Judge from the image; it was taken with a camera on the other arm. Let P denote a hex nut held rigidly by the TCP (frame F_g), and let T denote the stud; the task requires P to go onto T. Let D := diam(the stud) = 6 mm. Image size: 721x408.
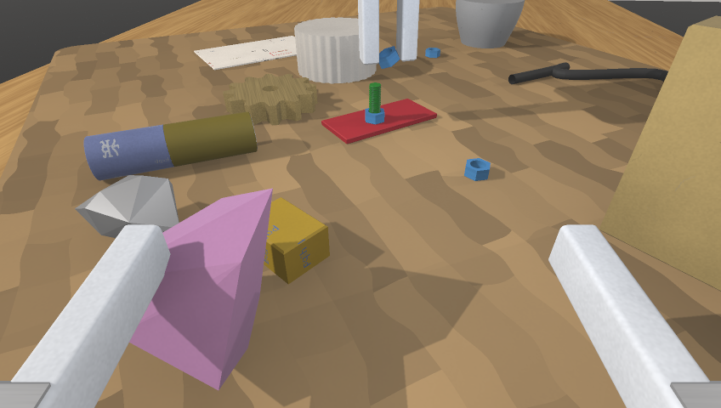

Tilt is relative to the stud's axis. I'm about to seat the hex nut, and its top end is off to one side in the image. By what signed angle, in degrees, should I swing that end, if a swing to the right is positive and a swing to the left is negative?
27°
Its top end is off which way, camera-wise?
Toward the camera.
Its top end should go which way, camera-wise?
Away from the camera.
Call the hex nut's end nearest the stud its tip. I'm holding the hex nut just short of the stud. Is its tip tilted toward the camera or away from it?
Away from the camera.
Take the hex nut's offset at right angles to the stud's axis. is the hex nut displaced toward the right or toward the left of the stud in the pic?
toward the right
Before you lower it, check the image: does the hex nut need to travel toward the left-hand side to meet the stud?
Yes
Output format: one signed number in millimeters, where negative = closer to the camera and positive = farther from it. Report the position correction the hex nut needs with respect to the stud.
-3
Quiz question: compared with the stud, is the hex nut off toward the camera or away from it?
Away from it
